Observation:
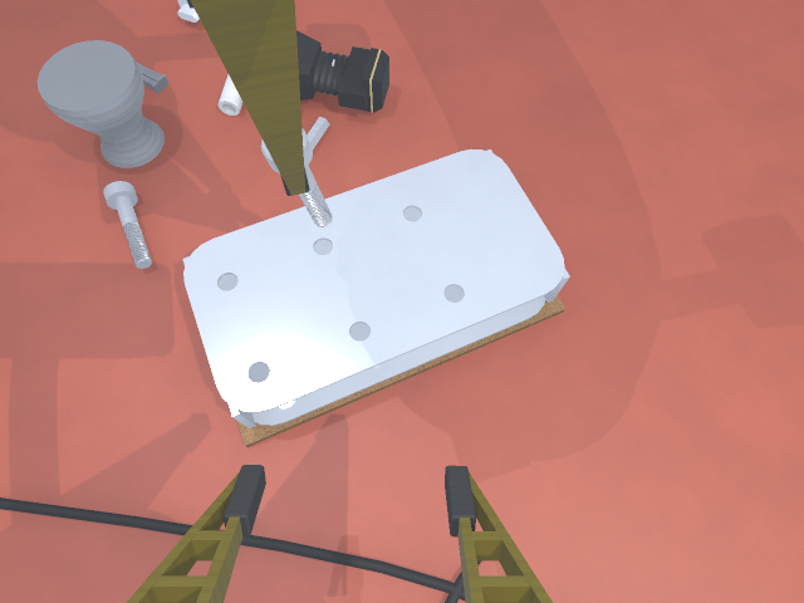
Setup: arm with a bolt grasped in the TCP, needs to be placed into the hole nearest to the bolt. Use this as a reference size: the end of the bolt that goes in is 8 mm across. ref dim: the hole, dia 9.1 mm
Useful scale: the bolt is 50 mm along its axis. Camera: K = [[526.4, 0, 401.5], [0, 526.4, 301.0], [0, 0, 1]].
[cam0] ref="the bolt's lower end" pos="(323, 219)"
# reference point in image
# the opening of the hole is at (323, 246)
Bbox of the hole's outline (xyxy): [313, 237, 332, 255]
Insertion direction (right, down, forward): [-0.02, 0.39, 0.92]
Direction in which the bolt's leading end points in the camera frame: [0.12, 0.35, 0.93]
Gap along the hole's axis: 28.4 mm
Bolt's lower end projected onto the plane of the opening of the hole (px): (330, 252)
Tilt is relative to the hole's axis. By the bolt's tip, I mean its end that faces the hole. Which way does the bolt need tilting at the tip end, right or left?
Left
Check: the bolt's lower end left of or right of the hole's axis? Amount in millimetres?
Right, 2.8 mm
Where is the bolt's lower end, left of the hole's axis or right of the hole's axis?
Right
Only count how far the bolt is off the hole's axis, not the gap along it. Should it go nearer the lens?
No
